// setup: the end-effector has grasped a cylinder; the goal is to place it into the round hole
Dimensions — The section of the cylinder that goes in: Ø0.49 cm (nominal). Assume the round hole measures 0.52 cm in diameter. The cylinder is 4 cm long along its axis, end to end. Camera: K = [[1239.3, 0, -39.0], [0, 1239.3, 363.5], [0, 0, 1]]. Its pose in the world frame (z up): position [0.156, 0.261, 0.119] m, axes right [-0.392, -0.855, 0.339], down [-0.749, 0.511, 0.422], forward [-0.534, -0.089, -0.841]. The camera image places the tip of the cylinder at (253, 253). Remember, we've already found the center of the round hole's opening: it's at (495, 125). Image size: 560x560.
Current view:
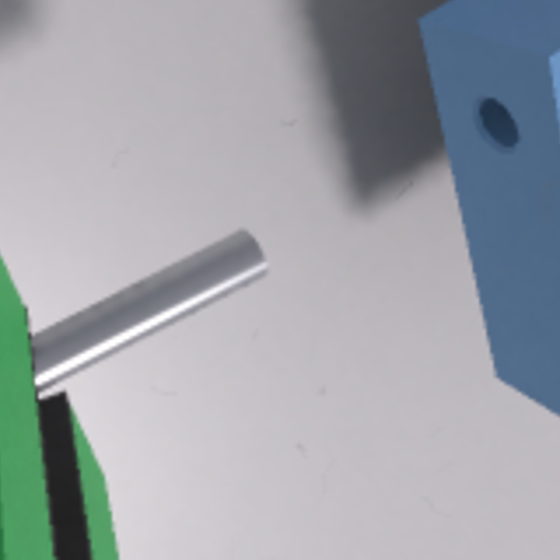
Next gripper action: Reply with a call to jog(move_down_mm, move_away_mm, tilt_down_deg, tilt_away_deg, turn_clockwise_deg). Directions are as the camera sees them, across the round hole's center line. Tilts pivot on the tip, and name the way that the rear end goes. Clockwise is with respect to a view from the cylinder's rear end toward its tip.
jog(1.4, 1.0, 4, -1, 0)
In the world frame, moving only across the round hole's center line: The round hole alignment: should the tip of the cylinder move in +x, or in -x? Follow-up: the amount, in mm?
1.8 mm -x
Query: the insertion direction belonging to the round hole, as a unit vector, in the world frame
[0.00, -1.00, 0.00]
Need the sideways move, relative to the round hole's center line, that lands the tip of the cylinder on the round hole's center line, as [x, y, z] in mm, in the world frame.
[-1.8, 0.0, 0.0]
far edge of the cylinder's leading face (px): (245, 257)
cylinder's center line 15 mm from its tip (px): (107, 327)
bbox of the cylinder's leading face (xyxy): [238, 228, 267, 277]
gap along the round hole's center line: 26.6 mm
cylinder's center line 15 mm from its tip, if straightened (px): (113, 337)
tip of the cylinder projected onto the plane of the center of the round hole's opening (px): (492, 109)
